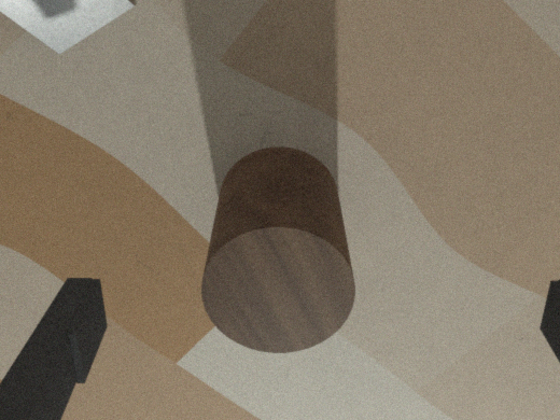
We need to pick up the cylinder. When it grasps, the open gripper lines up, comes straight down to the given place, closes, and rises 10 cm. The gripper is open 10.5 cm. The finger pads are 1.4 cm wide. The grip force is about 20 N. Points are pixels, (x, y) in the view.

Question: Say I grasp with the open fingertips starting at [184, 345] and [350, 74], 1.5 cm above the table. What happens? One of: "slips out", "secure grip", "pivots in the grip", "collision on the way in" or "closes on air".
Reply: secure grip
